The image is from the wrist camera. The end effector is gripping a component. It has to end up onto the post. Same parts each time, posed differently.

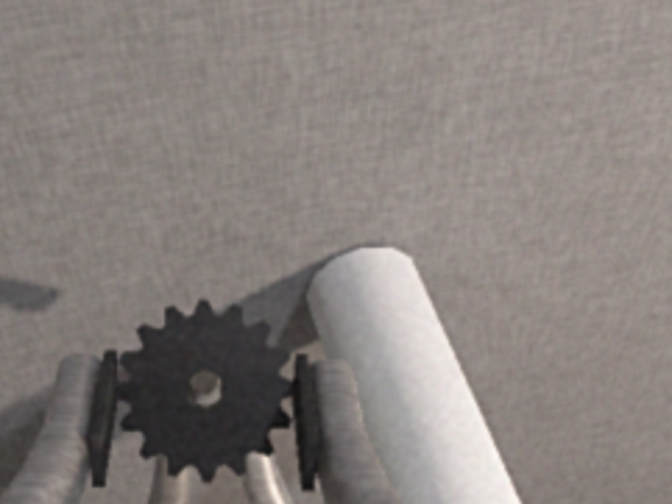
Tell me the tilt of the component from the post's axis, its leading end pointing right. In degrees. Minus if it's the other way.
0

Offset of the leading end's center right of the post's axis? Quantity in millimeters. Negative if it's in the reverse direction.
-0.1

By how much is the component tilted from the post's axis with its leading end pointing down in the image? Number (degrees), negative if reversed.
0

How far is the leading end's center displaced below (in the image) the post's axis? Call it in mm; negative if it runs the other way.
-0.2

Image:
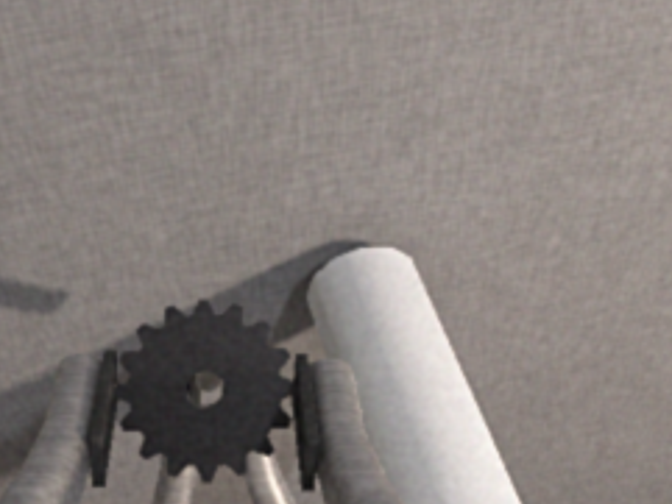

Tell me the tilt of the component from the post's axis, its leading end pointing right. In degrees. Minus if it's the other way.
0

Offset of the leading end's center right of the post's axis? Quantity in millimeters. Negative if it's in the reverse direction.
-0.8

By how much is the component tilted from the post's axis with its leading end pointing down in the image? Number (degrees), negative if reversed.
0

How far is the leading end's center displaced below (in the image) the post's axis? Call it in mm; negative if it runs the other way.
-1.0

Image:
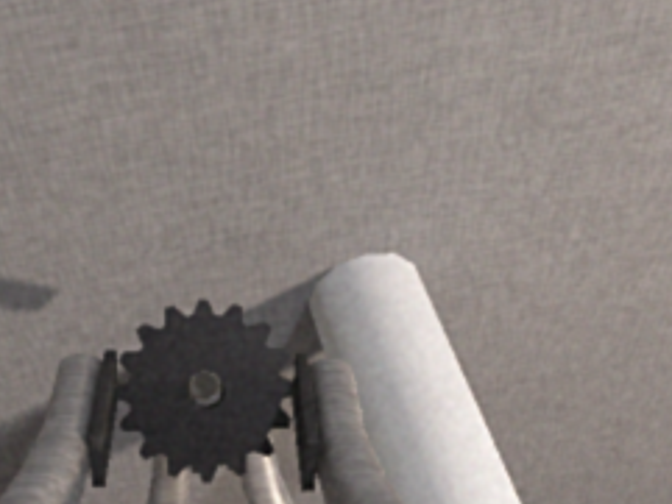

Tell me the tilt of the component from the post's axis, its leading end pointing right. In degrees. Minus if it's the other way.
0

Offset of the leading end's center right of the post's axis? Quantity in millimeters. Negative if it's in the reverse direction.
0.0

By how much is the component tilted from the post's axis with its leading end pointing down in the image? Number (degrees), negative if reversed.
0

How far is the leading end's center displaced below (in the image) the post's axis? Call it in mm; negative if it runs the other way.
0.0

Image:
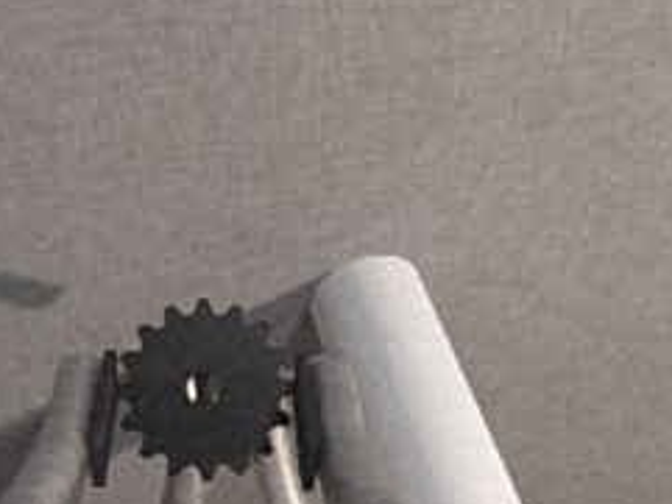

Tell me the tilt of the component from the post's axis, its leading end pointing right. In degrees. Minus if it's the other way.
0

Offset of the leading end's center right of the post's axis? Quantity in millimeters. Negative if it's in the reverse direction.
-3.5

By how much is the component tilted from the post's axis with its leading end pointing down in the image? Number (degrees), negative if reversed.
1

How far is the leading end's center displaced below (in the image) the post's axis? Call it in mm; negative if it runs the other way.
0.7

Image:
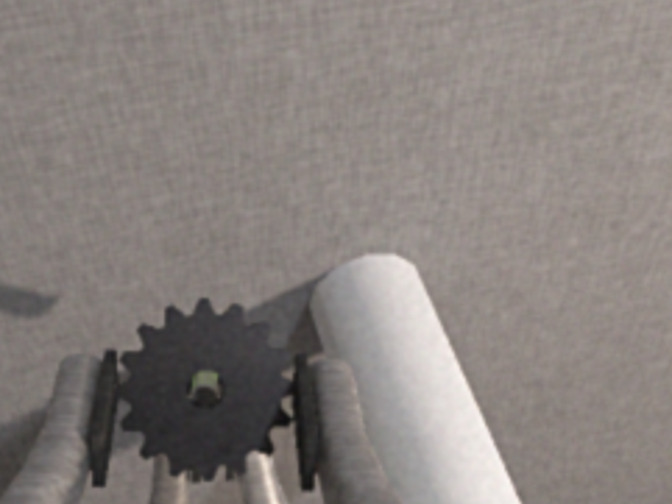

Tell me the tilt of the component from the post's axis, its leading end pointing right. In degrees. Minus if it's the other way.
-2

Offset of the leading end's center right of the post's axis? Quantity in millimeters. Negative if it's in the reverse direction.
-0.1

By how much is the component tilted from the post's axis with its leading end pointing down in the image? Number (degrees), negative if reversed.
1

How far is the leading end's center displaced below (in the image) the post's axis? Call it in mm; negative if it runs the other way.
-2.7

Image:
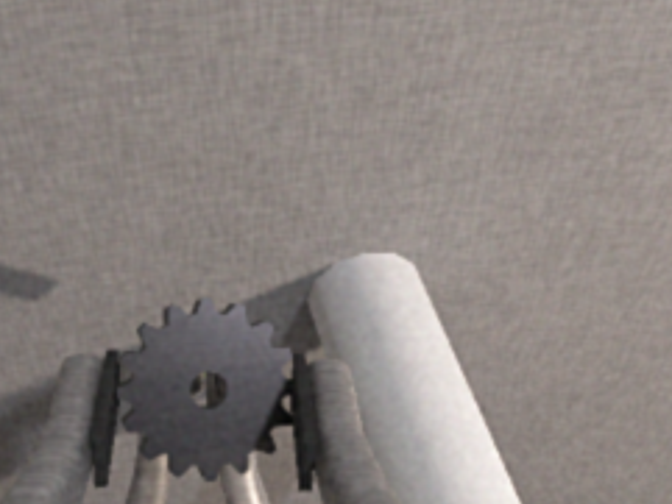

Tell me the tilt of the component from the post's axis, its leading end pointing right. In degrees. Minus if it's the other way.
-8

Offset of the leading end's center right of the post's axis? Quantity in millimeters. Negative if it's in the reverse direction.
2.3

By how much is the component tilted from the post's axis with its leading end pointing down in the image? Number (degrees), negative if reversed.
1

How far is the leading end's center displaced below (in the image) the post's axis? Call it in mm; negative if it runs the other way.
-0.2
